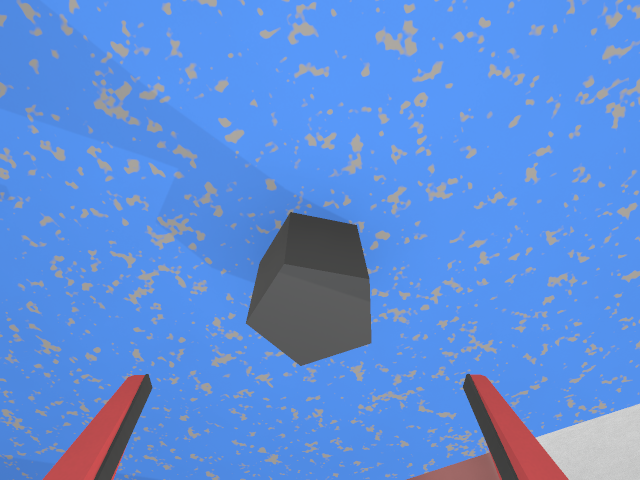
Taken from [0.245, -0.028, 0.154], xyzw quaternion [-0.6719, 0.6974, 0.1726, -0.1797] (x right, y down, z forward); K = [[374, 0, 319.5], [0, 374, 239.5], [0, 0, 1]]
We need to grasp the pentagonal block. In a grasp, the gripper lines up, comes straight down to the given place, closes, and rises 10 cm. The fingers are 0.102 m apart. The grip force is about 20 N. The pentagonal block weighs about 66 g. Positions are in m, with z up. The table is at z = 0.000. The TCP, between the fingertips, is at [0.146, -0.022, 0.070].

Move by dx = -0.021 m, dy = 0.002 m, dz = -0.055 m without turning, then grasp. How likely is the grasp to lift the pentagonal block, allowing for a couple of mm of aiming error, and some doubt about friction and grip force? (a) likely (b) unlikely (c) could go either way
b

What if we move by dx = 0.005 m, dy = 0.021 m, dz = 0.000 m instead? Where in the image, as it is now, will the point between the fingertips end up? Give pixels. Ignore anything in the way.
[242, 371]

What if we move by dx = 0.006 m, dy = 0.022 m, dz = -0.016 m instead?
[246, 334]

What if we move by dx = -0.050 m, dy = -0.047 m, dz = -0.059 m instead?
[402, 350]

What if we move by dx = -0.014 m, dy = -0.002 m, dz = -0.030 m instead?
[316, 345]
